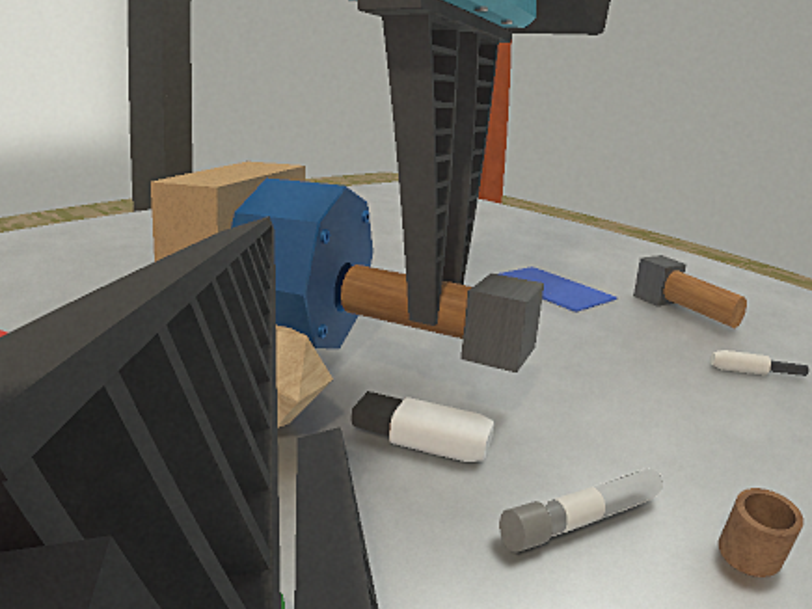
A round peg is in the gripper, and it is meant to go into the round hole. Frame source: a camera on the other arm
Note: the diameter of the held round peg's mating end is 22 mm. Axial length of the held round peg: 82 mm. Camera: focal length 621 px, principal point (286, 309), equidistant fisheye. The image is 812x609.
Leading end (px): (353, 288)
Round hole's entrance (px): (344, 287)
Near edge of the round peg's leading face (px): (342, 286)
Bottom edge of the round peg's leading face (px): (348, 312)
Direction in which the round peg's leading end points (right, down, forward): [-0.81, -0.20, 0.55]
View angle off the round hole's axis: 69°
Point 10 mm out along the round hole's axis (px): (364, 290)
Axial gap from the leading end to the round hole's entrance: 4.5 mm
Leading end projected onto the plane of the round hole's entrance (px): (344, 287)

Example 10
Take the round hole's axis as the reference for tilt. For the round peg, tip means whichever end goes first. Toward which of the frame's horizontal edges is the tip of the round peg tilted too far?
Toward the top edge

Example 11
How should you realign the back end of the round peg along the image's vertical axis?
Tilt it up

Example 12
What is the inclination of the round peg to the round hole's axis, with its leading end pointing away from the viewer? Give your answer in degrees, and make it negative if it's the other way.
7

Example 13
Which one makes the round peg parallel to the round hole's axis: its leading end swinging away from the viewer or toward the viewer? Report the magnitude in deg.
Toward, 7°

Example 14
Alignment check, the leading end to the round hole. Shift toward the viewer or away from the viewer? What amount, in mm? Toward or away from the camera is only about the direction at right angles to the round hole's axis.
Can't tell exactly from this view: somewhere between 6.0 mm toward and 5.0 mm away. I'd look again from closer, or from another side.
